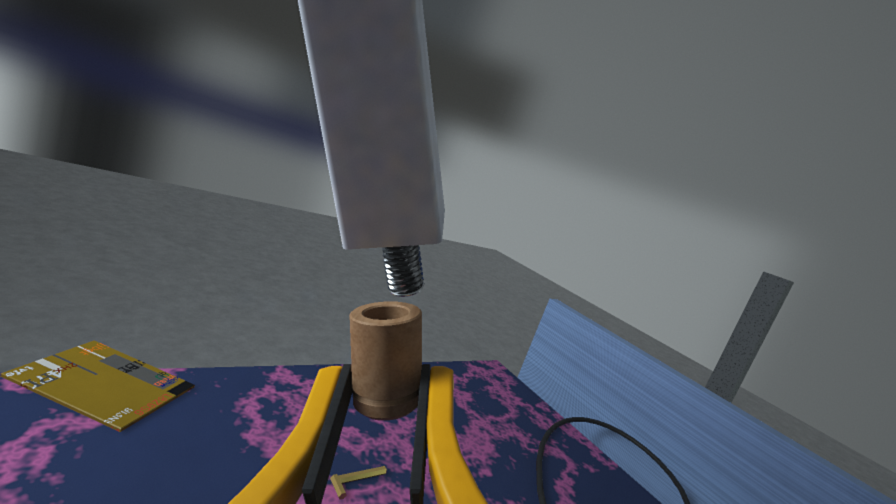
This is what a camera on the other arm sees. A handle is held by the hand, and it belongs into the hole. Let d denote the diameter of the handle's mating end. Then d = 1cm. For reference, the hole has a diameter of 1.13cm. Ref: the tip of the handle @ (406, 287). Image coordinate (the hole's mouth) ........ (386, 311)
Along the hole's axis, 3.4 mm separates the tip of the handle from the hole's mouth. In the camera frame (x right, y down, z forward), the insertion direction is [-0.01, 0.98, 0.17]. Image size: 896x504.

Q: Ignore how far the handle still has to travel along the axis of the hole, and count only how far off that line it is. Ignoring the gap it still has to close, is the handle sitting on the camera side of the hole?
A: No
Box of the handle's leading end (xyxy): [389, 279, 424, 297]
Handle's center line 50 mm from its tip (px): (379, 94)
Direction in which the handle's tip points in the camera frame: [0.07, 0.90, 0.43]
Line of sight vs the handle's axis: 60 deg
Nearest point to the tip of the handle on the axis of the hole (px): (385, 298)
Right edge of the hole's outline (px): (408, 310)
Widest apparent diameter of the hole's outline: 45 px
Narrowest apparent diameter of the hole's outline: 14 px
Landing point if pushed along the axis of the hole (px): (406, 300)
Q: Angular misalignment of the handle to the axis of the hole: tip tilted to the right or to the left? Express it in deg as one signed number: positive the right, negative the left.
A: 7
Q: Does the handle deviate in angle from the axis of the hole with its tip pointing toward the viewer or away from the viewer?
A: Away
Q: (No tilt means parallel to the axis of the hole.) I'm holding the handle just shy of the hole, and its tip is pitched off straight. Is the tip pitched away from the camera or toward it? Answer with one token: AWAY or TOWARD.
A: AWAY
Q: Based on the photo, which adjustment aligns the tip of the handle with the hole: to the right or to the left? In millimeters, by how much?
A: Left, 5.4 mm
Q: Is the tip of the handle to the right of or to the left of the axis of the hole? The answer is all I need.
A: Right
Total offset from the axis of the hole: 10.8 mm
